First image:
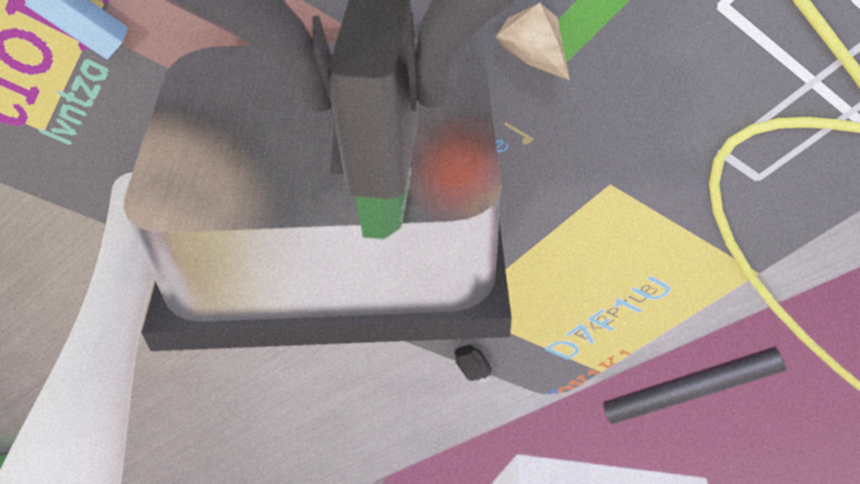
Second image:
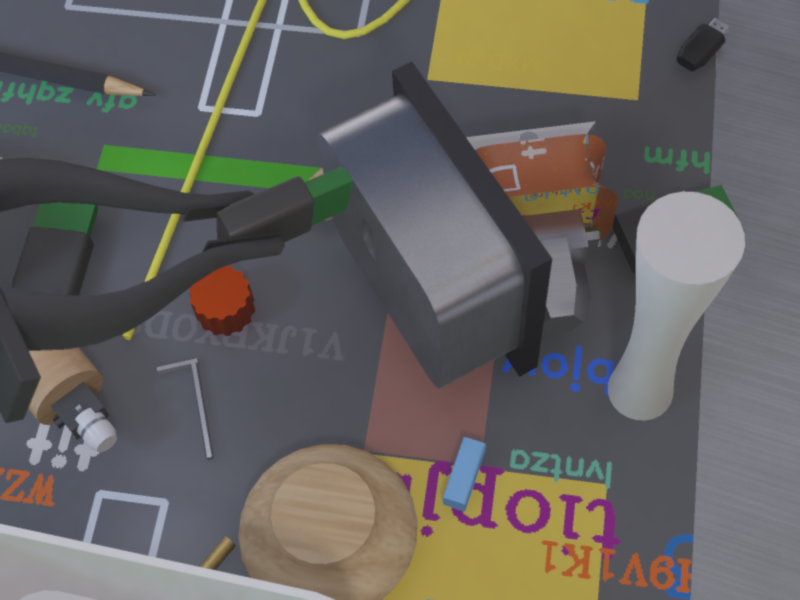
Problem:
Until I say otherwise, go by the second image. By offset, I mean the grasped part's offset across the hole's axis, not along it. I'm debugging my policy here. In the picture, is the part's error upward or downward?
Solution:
Upward
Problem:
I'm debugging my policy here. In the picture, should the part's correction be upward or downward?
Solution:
Downward
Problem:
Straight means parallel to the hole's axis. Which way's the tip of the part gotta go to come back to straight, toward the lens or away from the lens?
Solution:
Toward
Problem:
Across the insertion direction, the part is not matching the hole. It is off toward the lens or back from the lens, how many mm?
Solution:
Toward the lens, 15.1 mm.
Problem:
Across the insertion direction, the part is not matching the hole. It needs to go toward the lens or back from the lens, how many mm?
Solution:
Back from the lens, 15.1 mm.
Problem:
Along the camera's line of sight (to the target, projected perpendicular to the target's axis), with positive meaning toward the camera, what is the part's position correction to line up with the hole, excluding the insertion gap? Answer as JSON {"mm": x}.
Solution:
{"mm": -15.1}
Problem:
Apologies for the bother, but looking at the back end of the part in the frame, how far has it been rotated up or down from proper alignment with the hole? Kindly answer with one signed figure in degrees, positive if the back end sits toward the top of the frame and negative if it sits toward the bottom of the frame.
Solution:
+3°
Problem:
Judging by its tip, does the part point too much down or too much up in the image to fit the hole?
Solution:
down
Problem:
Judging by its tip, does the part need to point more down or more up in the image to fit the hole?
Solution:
up
